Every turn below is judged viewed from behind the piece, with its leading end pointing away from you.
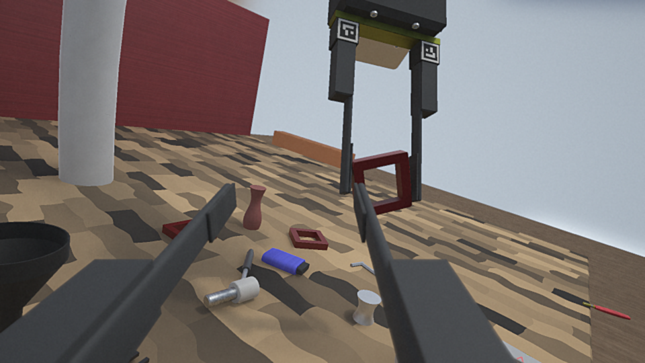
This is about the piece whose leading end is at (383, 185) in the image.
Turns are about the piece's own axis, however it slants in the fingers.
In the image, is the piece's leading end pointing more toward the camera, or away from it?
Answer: Toward
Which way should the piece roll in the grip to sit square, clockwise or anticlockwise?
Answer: Anticlockwise
